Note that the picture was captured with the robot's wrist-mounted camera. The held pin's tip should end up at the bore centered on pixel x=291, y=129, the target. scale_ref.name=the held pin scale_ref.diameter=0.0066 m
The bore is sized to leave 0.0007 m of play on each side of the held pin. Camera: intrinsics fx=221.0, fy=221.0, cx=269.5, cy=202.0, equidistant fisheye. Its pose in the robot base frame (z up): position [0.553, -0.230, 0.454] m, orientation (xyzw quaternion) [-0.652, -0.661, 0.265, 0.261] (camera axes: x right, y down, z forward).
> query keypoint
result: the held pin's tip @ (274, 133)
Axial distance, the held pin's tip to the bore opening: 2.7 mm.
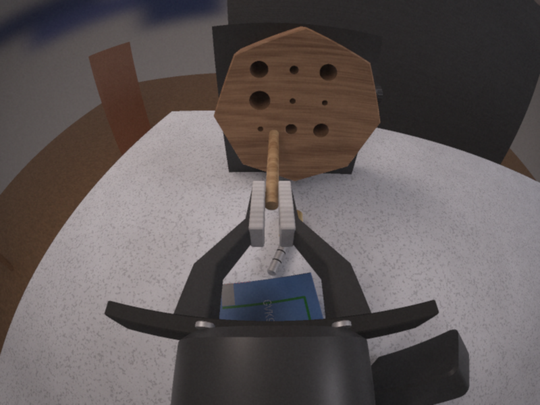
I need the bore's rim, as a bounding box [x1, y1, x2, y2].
[285, 124, 296, 134]

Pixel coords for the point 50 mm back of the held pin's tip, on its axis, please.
(272, 184)

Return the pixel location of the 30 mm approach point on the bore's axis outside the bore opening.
(294, 152)

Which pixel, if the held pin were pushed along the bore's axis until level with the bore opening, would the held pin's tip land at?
(274, 132)

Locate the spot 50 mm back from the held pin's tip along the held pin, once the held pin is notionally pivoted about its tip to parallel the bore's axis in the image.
(273, 181)

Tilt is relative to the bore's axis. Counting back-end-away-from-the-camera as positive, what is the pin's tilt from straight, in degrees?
3 degrees

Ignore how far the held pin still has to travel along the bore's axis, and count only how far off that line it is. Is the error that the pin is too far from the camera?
Yes

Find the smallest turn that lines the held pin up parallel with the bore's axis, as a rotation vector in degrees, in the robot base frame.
[0, -3, 1]

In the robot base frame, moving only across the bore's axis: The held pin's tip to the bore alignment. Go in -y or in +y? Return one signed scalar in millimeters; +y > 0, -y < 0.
11.8

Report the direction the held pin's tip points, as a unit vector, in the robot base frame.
[-1.00, 0.02, 0.06]
